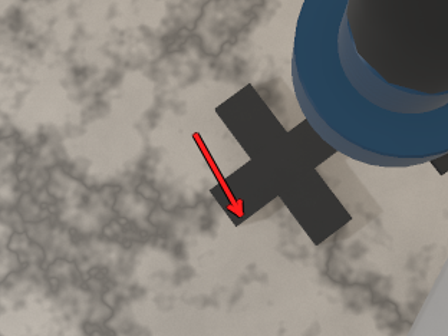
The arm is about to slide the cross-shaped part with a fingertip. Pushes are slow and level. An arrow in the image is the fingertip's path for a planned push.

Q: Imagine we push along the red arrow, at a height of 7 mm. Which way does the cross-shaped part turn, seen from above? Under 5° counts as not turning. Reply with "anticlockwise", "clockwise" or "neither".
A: anticlockwise
